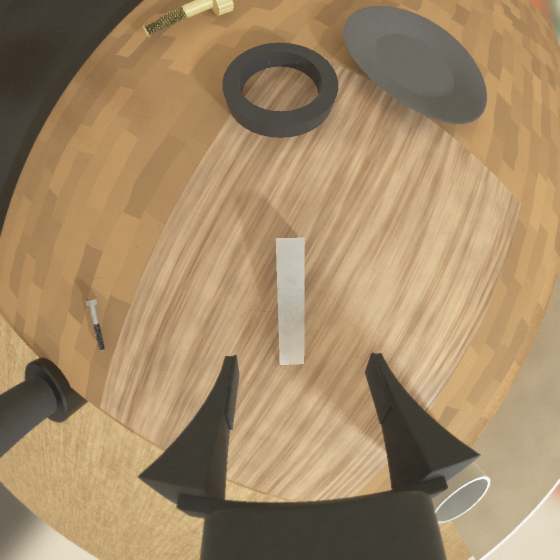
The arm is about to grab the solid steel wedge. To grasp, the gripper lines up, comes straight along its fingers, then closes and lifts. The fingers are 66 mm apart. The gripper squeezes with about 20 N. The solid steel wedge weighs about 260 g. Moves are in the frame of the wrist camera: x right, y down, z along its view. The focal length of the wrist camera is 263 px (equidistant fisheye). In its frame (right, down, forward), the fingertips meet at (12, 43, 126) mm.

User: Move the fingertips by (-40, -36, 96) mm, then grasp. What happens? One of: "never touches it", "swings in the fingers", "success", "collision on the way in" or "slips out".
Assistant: collision on the way in

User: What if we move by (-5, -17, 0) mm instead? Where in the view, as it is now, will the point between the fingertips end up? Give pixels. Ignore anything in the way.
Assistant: (293, 332)

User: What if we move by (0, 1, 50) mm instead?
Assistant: (297, 344)

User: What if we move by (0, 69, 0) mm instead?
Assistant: (300, 469)

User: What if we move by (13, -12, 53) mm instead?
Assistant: (316, 324)

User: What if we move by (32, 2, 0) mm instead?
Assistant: (366, 366)

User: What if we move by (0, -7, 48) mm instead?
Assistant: (298, 332)

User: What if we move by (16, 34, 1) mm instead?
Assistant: (331, 421)

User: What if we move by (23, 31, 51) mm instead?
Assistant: (328, 381)
